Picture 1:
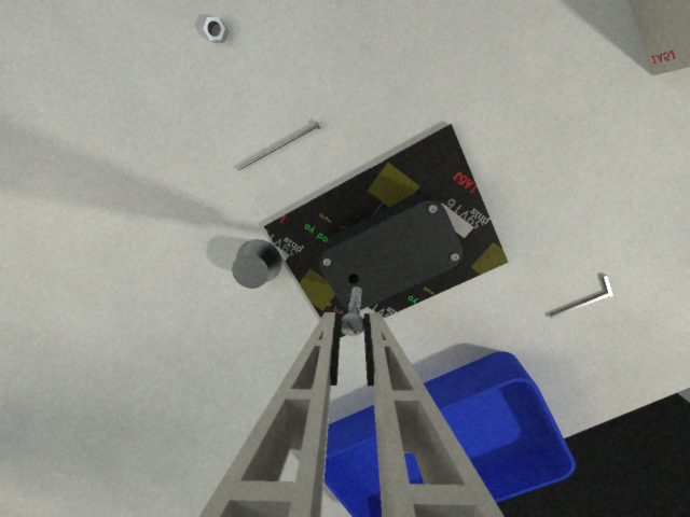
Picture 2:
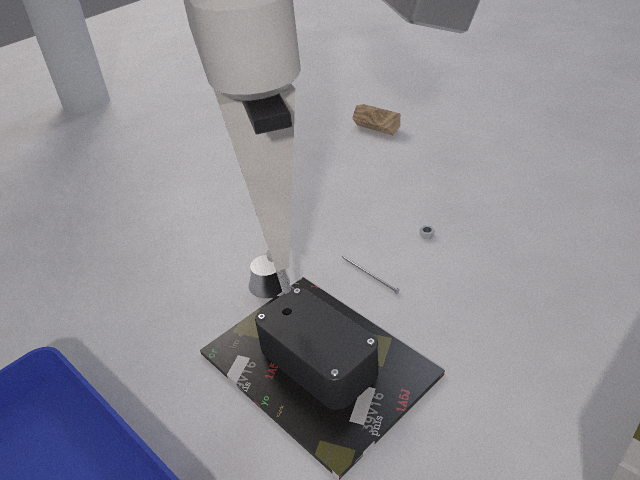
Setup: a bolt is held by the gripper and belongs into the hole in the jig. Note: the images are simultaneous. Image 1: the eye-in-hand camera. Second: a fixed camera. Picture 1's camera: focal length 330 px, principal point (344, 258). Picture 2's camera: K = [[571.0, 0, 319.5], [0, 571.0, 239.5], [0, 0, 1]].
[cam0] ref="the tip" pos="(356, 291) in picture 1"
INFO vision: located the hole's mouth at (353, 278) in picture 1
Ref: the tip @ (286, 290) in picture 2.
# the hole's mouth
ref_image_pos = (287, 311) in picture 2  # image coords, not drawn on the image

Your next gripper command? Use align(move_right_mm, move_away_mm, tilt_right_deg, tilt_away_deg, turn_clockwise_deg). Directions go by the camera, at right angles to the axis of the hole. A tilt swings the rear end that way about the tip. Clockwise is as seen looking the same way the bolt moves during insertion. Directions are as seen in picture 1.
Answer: align(-1.8, 1.4, 3, -6, 0)

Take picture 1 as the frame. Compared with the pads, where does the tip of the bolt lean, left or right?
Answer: Right
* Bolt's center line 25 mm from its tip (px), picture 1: (352, 322)
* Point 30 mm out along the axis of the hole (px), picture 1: (352, 304)
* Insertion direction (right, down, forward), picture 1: [0.04, -0.32, 0.95]
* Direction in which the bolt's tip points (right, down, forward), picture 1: [0.10, -0.42, 0.90]
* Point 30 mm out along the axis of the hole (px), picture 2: (281, 273)
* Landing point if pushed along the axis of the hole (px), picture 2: (290, 313)
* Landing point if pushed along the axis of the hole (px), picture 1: (357, 276)
